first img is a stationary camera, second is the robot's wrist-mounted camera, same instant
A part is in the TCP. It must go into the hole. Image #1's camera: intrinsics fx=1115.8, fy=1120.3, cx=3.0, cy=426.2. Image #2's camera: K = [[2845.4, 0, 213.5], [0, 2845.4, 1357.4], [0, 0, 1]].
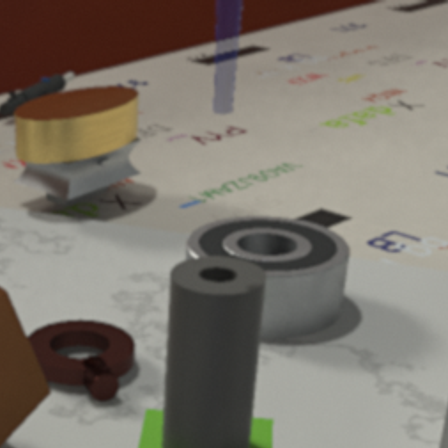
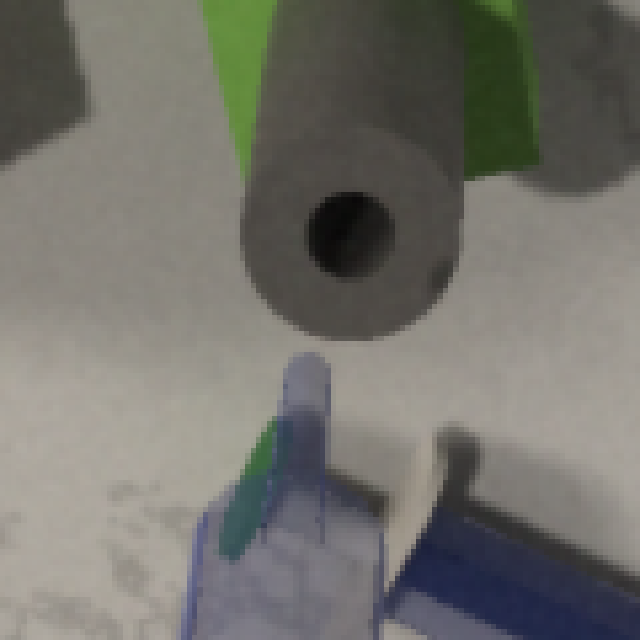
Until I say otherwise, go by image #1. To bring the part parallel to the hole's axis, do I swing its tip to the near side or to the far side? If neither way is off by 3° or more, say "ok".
ok
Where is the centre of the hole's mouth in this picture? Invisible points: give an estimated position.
(218, 274)
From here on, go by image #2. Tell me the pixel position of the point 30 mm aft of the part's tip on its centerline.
(283, 606)
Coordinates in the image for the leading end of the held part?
(308, 374)
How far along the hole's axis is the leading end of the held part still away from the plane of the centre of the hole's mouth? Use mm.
28.7 mm
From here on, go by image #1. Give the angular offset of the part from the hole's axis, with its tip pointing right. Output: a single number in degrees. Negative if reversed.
+0.6
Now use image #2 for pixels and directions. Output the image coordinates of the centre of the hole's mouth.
(350, 236)
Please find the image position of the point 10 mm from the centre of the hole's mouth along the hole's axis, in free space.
(346, 294)
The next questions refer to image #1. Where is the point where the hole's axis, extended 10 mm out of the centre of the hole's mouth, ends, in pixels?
(222, 222)
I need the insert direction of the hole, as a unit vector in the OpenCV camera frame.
[0.03, 0.86, 0.52]
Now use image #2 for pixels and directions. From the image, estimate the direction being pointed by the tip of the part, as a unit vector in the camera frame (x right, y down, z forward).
[0.07, -0.73, 0.68]
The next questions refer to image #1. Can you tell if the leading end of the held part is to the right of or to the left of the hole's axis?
Left
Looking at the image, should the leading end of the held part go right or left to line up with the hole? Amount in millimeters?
Right, 1.2 mm
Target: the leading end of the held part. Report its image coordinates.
(222, 111)
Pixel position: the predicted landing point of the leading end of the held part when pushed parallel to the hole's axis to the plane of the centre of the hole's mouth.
(211, 267)
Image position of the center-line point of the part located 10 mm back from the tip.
(226, 51)
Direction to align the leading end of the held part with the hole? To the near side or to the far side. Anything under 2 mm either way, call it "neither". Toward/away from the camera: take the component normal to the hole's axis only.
Near side
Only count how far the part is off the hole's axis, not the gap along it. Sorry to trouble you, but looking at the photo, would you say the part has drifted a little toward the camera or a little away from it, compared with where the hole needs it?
away
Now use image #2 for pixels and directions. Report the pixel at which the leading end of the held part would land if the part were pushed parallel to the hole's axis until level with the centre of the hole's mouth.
(325, 199)
